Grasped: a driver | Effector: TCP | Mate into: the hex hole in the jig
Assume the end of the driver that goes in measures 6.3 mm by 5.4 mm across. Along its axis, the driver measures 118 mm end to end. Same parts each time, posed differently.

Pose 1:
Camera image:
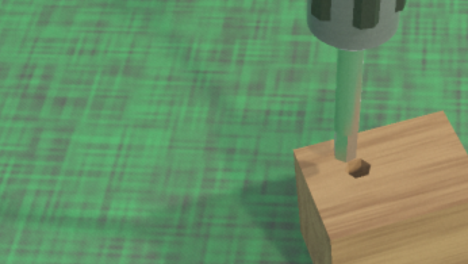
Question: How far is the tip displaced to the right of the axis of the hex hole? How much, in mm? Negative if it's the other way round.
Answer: -3.3
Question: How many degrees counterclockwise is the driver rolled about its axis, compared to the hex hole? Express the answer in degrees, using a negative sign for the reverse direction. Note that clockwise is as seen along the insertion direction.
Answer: 18
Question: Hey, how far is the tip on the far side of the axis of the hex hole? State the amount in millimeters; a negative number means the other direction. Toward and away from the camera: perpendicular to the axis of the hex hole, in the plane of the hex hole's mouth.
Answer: -1.8

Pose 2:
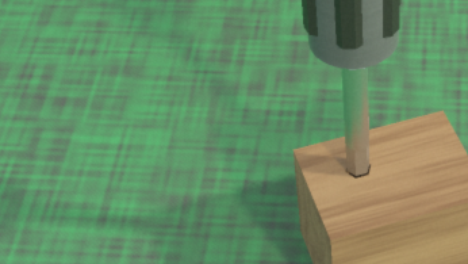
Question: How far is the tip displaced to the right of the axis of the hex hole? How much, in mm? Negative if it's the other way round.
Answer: 0.0
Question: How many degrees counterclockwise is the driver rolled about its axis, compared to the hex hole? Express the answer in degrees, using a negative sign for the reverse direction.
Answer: 0
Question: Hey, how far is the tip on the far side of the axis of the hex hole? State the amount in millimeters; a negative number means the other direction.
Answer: 0.0
